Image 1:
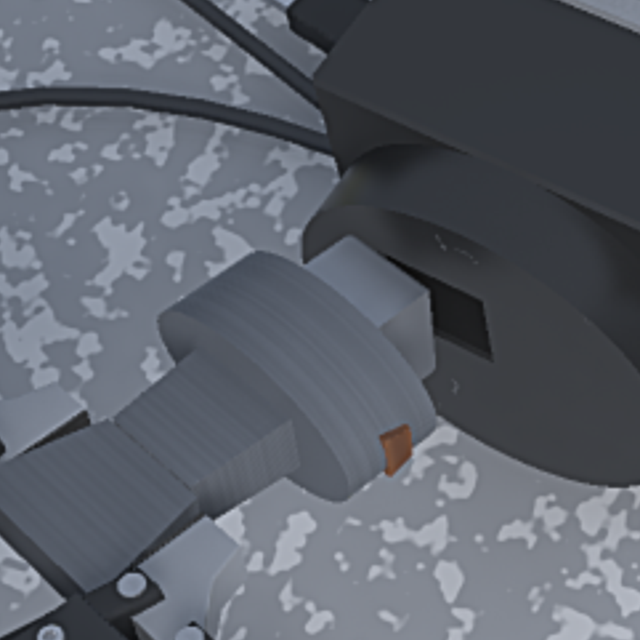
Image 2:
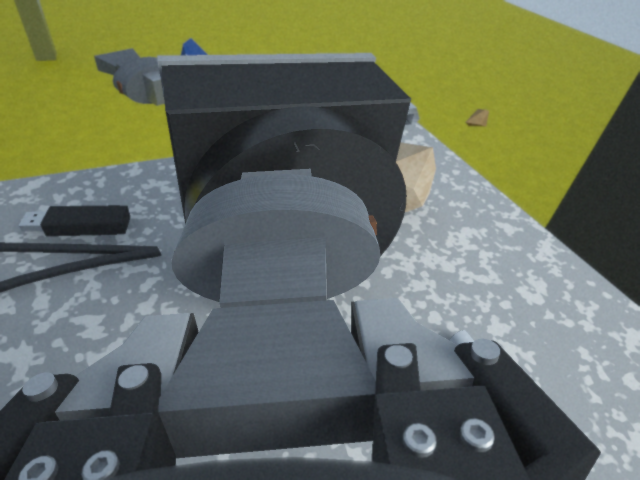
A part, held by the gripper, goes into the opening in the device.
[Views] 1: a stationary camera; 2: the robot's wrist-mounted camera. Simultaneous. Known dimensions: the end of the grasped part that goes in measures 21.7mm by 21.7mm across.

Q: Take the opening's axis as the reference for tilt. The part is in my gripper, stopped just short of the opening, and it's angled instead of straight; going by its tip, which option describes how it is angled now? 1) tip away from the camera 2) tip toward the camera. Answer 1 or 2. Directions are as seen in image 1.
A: 1

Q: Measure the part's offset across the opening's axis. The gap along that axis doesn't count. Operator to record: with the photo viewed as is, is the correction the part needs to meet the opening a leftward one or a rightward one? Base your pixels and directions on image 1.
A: Rightward

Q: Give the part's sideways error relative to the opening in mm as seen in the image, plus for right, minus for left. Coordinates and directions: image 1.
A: -7.3 mm

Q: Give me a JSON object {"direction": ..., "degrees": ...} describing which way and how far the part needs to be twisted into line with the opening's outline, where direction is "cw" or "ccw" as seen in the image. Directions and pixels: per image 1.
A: {"direction": "cw", "degrees": 5}

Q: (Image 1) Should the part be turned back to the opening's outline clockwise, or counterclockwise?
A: clockwise

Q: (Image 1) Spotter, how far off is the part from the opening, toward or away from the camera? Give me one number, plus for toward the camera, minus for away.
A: +10.1 mm

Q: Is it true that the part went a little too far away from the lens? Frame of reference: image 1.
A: No

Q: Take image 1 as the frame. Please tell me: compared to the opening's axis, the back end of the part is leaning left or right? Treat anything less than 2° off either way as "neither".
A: left

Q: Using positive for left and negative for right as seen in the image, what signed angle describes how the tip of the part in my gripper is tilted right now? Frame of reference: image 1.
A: -17°

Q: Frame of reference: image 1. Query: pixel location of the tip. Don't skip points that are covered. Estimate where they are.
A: (395, 300)

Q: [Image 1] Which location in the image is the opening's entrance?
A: (436, 308)

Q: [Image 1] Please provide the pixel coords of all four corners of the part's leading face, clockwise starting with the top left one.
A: (354, 236), (428, 290), (435, 364), (364, 310)

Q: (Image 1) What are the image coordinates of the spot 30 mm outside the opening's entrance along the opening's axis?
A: (353, 426)

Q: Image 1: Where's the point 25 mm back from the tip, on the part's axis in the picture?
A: (295, 372)

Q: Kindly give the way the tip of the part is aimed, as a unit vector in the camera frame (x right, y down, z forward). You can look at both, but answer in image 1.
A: [0.70, -0.55, 0.46]

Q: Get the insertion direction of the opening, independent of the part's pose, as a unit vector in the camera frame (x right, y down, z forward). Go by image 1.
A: [0.50, -0.77, 0.39]

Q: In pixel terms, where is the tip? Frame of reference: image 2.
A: (279, 199)

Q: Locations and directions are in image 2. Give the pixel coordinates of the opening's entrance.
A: (281, 212)

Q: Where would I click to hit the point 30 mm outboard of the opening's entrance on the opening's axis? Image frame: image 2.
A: (302, 270)

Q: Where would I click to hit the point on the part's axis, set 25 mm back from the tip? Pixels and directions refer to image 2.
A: (278, 239)

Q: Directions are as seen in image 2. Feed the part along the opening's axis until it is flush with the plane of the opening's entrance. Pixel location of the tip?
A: (274, 185)

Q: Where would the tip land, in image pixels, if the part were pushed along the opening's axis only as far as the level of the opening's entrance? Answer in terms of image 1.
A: (417, 269)

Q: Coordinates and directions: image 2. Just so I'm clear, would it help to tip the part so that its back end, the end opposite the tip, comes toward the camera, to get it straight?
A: No

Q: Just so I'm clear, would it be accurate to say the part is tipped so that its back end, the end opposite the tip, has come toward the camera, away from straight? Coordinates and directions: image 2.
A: Yes
